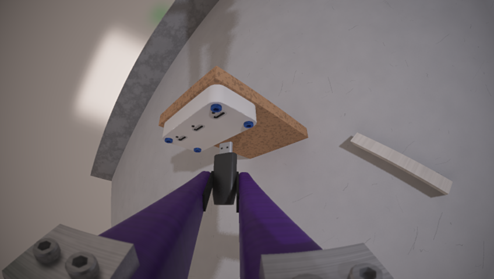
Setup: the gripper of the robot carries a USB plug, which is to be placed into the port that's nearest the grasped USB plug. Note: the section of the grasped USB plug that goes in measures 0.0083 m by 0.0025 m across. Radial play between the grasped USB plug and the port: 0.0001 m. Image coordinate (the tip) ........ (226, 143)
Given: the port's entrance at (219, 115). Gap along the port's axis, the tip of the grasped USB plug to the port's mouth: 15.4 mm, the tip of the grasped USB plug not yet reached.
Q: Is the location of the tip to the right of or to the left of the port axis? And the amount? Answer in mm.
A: 4.2 mm right

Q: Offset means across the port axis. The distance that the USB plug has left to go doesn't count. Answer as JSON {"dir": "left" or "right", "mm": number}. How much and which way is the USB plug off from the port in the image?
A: {"dir": "right", "mm": 4.2}

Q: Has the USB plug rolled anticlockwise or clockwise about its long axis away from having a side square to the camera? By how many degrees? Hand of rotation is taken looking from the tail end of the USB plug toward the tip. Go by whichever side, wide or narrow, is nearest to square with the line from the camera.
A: Unclear from this view: probably between 16° anticlockwise and 47° anticlockwise. A closer look or another angle would help.

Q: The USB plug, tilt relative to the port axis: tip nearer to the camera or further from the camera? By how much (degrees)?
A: 3° nearer

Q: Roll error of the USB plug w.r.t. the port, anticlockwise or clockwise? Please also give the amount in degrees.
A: Hard to tell from this view: somewhere between 44° clockwise and 13° clockwise. I'd look again from closer, or from another side.

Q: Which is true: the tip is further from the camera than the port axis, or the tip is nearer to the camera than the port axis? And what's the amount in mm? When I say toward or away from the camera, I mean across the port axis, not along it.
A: 5.3 mm further

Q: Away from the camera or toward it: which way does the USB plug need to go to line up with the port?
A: toward

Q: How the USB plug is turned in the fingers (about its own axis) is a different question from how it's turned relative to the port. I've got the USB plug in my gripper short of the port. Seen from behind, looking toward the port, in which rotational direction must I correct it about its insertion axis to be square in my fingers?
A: Clockwise

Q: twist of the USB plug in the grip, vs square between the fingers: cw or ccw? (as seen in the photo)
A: ccw

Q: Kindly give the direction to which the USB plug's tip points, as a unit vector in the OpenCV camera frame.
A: [0.01, -0.92, 0.39]

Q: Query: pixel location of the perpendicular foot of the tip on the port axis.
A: (218, 139)

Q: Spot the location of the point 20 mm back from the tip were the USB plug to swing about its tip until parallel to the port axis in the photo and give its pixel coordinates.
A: (226, 177)

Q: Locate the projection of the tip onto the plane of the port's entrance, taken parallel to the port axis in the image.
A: (226, 120)
